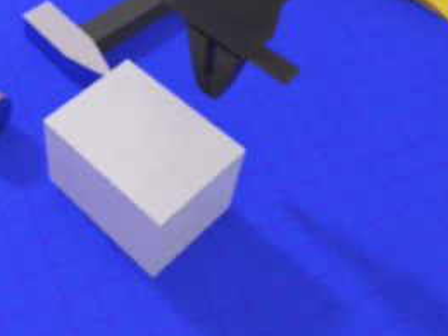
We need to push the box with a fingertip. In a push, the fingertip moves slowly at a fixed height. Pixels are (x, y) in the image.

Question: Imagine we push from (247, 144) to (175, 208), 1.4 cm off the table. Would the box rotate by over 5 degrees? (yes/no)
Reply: yes
